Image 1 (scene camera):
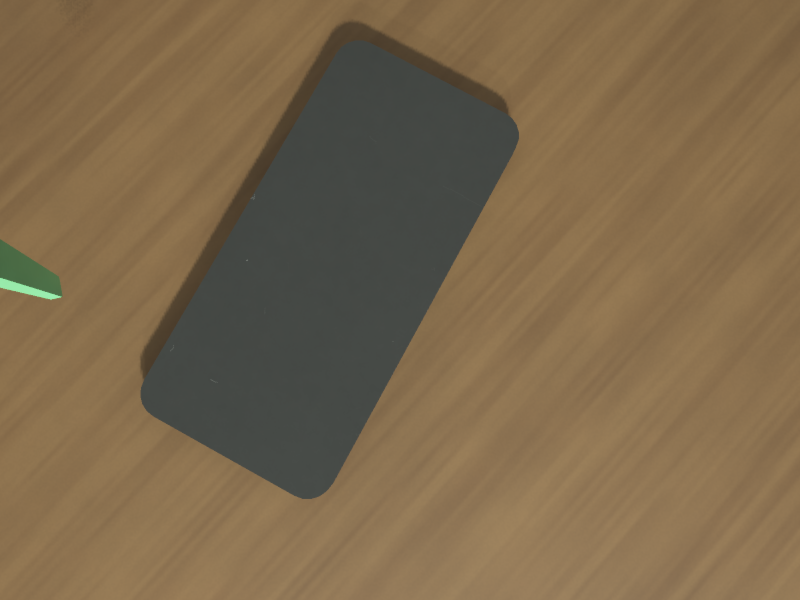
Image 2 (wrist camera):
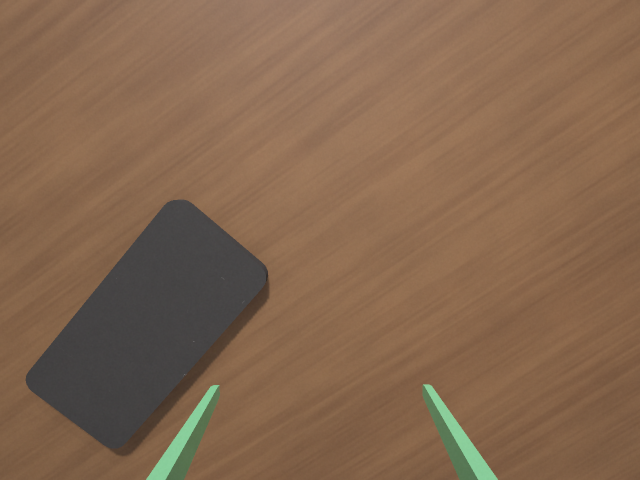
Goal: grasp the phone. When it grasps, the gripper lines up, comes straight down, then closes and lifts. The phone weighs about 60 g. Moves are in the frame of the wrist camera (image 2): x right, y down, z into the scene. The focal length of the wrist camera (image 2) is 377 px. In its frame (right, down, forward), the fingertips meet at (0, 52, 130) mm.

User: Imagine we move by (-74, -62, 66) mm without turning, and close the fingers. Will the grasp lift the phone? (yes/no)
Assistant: no

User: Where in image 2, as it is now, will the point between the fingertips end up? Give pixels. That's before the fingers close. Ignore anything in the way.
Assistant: (178, 220)

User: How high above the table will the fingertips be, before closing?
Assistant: 8 mm

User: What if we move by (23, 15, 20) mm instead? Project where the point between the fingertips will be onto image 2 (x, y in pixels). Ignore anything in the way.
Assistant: (379, 407)

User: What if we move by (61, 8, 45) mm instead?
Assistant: (451, 368)

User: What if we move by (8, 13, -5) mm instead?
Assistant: (344, 435)

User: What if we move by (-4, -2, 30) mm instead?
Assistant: (311, 357)

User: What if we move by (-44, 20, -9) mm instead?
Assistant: (185, 464)

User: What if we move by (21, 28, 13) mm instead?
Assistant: (377, 450)

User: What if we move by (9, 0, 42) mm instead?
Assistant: (340, 353)
